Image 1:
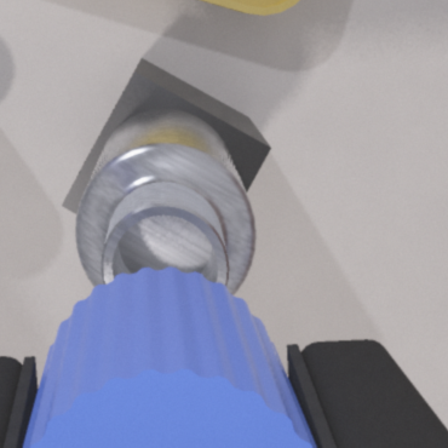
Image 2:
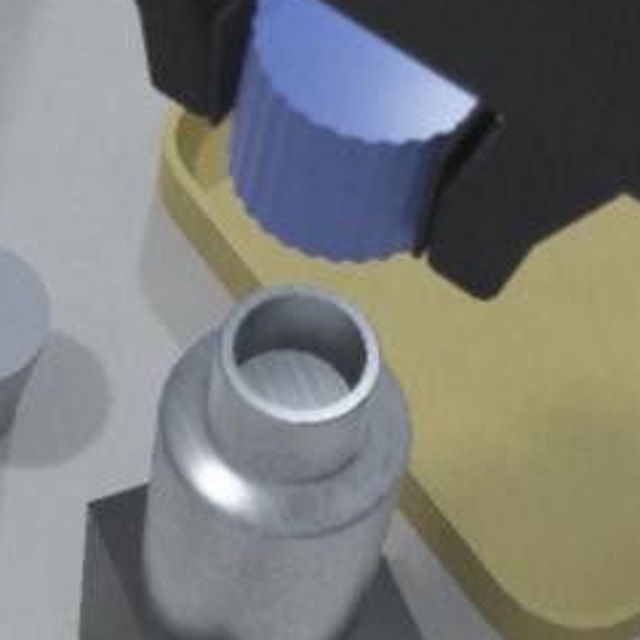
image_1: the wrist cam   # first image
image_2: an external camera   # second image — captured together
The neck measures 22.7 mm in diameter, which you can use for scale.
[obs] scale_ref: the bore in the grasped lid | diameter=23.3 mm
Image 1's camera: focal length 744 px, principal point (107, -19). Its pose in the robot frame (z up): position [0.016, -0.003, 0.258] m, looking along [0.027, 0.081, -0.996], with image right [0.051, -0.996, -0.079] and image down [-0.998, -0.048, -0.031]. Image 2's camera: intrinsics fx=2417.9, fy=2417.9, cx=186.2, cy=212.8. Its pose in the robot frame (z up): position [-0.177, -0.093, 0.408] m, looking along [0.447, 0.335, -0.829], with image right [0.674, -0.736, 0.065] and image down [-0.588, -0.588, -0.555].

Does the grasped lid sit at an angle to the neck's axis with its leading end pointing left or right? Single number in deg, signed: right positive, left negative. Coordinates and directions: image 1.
-2
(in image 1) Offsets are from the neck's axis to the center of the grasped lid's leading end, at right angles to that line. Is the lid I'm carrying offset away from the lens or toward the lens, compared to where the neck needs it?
It's offset toward the lens.
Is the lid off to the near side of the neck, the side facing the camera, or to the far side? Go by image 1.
near
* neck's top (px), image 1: (164, 268)
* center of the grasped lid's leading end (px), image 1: (162, 388)
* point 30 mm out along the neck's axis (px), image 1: (164, 345)
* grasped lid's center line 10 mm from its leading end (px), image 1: (165, 436)
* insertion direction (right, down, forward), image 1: [0.08, 0.03, 1.00]
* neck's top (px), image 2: (300, 351)
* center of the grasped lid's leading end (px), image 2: (341, 165)
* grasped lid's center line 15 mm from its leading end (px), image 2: (361, 93)
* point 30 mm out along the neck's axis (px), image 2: (325, 231)
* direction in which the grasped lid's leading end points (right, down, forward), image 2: [-0.10, 0.54, 0.84]
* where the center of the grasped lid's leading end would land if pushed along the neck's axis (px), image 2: (304, 346)
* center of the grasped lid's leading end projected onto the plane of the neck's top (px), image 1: (164, 262)
